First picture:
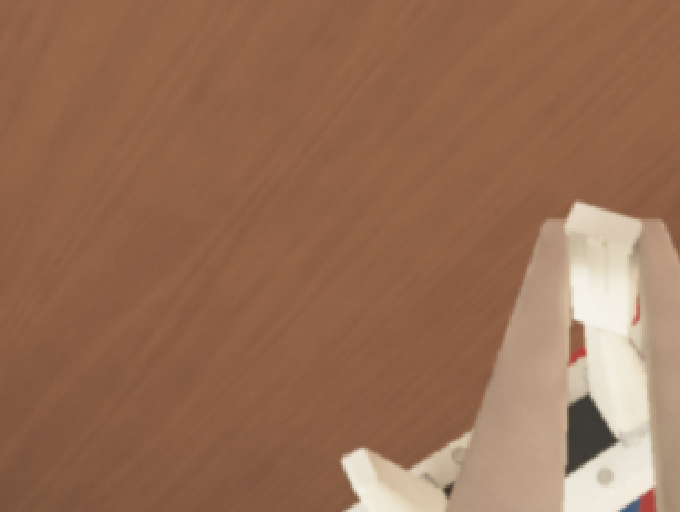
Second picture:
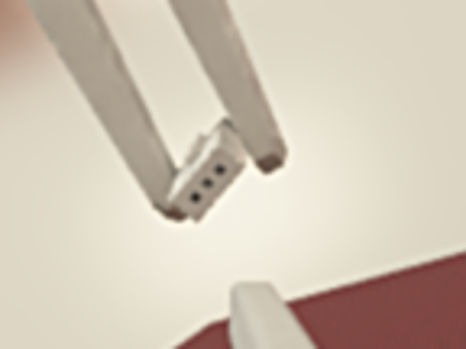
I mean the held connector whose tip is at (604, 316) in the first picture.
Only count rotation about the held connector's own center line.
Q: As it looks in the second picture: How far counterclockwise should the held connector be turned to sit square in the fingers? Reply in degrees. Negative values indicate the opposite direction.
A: -20.2
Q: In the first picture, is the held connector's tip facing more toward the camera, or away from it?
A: Away
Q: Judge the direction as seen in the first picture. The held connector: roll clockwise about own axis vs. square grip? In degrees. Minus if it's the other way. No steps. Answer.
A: 20.2
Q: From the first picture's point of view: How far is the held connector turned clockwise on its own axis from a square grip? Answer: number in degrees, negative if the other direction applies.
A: 20.2
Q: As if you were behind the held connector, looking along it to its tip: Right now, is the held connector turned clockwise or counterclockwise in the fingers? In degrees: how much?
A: Clockwise, 20.2°
